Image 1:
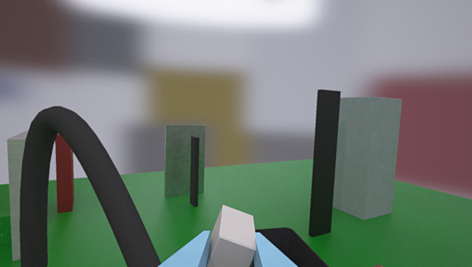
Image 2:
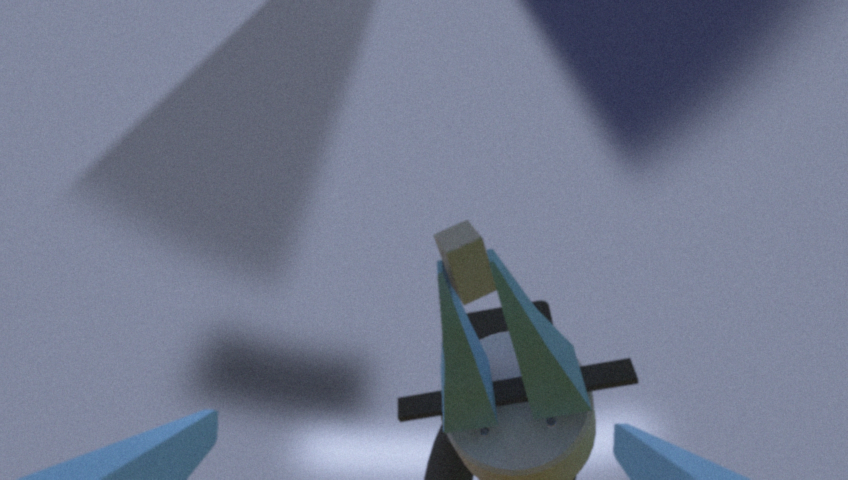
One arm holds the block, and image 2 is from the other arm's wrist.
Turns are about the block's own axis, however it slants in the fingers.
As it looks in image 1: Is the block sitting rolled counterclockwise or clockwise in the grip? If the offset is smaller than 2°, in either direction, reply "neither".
clockwise

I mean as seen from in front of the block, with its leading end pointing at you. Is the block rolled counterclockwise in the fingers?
yes
